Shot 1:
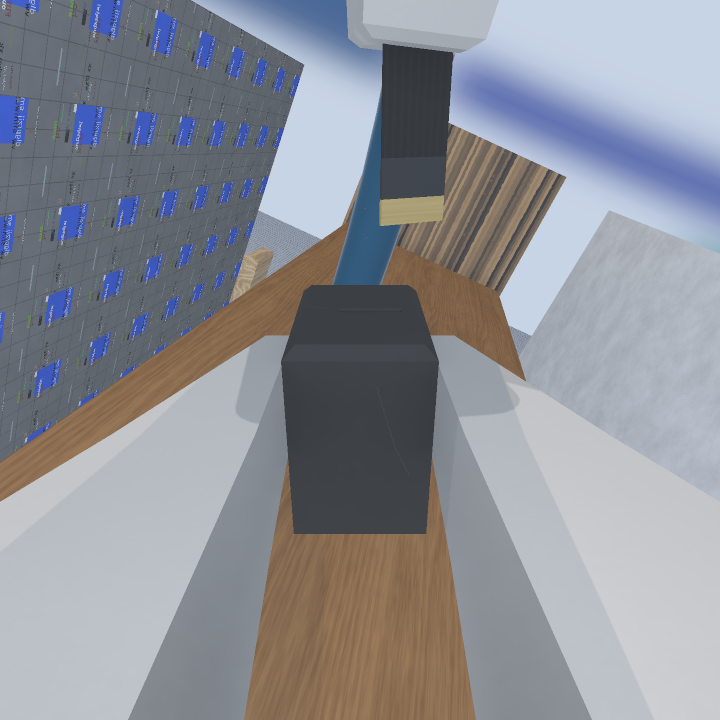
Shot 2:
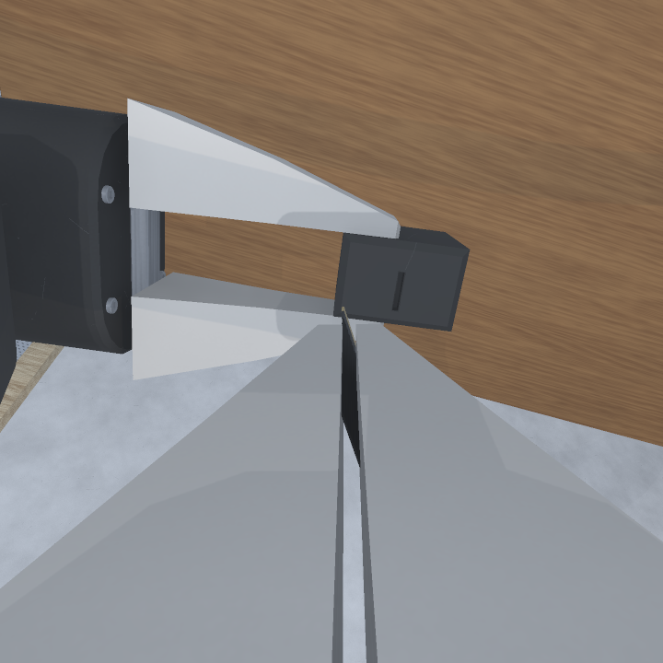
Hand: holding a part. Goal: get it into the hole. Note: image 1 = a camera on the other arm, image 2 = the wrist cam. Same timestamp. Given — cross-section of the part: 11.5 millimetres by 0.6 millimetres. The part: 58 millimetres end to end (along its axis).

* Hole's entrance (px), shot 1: (370, 310)
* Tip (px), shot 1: (411, 222)
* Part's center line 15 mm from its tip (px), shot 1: (415, 121)
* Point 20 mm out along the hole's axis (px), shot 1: (371, 211)
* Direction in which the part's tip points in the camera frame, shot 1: [0.00, 0.90, 0.43]
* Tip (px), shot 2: (348, 325)
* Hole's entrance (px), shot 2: (398, 292)
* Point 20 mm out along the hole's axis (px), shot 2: (405, 310)
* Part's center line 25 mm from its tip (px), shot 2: (349, 360)
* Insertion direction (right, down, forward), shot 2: [0.03, -0.34, 0.94]
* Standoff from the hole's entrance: 20.7 mm
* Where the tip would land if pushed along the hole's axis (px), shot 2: (348, 304)
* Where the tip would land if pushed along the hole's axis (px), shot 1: (406, 339)

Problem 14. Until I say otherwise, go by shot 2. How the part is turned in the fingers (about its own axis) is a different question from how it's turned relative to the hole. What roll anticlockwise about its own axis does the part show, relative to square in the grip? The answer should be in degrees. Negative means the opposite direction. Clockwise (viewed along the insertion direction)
16

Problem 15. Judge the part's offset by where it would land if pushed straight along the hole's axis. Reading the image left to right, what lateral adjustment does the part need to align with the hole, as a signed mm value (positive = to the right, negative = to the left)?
+16.3 mm

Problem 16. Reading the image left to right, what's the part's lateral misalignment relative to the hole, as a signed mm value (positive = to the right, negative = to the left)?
-16.3 mm

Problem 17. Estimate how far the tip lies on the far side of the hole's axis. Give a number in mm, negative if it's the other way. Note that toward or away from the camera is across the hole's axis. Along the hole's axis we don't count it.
1.1

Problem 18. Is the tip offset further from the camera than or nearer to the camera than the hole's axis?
Further

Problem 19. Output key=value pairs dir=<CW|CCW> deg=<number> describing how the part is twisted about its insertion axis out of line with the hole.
dir=CCW deg=25
